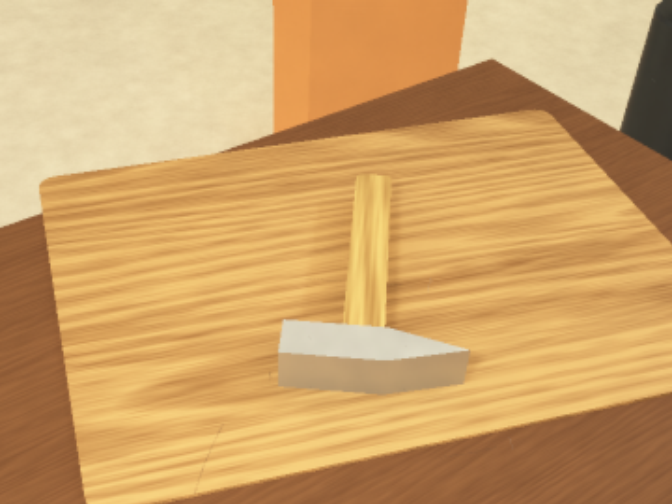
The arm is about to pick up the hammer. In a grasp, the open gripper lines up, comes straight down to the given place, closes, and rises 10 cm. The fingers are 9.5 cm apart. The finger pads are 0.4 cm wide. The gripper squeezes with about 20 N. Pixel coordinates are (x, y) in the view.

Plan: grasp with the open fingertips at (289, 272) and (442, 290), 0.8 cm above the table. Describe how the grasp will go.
It swings in the fingers, since they grip too far from its center of mass.
